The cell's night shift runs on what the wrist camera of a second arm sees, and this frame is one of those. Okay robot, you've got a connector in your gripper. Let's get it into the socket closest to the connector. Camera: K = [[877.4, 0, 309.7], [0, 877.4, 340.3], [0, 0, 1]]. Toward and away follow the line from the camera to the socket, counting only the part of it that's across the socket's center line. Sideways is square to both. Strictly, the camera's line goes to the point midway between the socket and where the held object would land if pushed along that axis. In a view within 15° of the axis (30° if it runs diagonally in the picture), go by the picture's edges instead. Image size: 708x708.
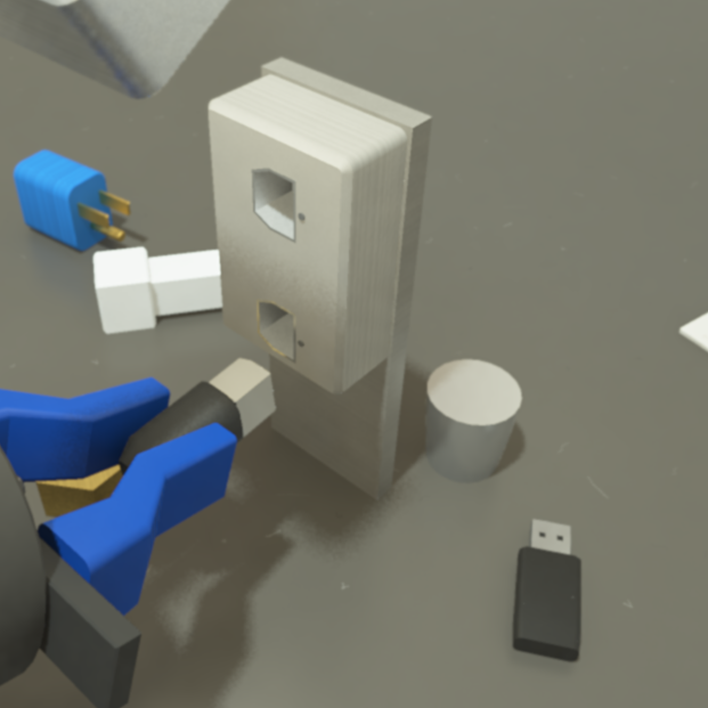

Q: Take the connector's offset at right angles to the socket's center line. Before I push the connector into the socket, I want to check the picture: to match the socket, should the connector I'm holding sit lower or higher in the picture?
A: higher
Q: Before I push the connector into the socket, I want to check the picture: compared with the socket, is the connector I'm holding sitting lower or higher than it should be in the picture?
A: lower
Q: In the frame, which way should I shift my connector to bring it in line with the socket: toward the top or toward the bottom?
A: top
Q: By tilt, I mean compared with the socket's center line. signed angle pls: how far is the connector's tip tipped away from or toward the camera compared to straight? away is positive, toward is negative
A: -5°
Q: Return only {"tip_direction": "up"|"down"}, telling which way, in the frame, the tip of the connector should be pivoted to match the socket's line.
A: {"tip_direction": "down"}
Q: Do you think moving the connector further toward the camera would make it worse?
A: No
